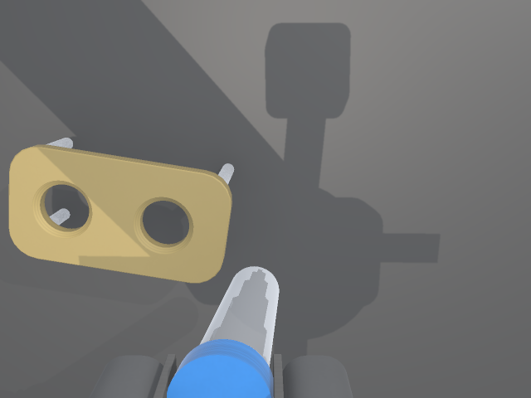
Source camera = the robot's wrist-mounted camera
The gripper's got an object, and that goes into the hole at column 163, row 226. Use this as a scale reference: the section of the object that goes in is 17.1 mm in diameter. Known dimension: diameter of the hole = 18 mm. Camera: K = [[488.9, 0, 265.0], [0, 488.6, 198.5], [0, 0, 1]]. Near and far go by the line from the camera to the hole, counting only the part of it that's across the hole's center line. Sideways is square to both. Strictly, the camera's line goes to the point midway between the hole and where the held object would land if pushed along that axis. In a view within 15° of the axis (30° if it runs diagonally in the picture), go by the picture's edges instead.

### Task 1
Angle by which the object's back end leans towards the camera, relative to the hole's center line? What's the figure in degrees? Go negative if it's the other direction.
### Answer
9

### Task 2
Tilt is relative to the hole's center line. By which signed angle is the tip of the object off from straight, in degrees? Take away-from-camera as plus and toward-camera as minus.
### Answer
+9°

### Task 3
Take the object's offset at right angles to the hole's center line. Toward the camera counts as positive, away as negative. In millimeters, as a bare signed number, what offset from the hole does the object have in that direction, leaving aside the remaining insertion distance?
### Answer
-6.8

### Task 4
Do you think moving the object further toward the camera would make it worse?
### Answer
No

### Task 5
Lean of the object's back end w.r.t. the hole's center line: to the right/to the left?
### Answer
left

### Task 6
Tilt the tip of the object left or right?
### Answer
Left

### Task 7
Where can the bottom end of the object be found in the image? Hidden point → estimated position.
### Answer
x=254, y=289

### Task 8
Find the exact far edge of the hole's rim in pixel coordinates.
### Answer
x=155, y=247

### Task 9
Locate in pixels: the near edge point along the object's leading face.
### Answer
x=263, y=269

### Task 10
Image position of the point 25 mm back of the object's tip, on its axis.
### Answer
x=247, y=313

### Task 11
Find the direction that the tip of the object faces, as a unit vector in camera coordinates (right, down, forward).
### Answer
[0.07, -0.10, 0.99]

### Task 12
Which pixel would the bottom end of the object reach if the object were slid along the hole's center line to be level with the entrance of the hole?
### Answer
x=256, y=279

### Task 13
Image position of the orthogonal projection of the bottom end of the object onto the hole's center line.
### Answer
x=157, y=234

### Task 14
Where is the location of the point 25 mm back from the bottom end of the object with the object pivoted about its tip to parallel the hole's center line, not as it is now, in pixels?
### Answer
x=249, y=327
